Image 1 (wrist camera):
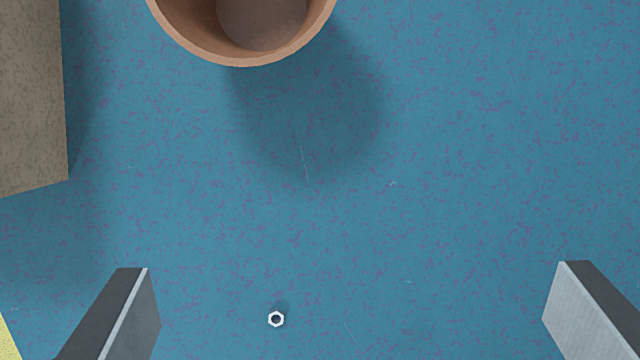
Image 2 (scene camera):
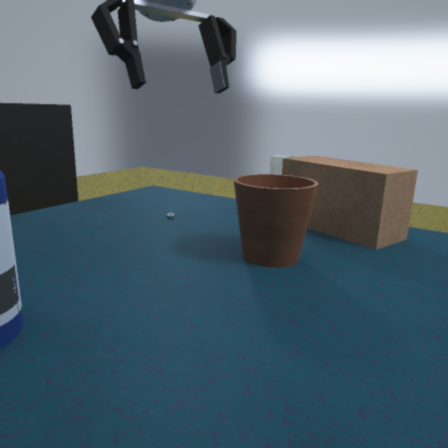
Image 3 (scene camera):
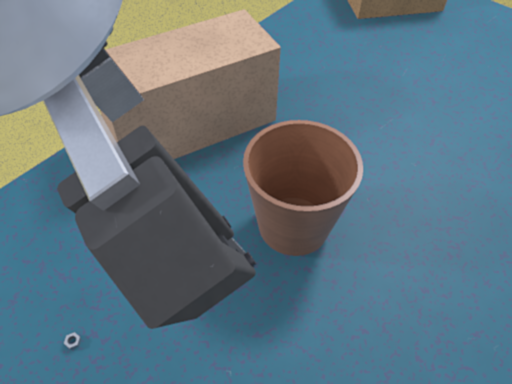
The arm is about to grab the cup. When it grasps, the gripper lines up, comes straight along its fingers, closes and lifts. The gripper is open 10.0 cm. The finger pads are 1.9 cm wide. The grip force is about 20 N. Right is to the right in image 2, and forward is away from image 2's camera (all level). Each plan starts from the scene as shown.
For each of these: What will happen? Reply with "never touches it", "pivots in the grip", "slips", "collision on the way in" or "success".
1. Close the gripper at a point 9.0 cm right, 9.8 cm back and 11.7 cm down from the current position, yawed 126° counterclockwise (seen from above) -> slips
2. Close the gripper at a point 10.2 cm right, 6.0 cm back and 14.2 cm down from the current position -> success
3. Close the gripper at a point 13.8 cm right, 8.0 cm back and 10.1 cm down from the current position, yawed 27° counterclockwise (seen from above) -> slips
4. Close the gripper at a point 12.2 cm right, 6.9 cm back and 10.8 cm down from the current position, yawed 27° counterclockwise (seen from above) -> success
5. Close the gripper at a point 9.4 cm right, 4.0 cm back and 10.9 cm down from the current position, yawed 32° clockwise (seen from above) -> success
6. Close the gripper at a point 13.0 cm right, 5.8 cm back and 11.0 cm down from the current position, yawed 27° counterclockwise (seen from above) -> collision on the way in
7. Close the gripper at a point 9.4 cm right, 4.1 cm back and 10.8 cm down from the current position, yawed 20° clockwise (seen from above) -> success
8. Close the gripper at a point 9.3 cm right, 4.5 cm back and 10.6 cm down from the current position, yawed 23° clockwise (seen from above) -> success
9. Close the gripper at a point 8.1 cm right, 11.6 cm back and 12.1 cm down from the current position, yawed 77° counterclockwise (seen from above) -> collision on the way in
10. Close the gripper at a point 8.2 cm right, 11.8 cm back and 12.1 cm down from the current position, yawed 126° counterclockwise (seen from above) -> never touches it
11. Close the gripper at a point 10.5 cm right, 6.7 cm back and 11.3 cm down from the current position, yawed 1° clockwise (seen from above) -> success
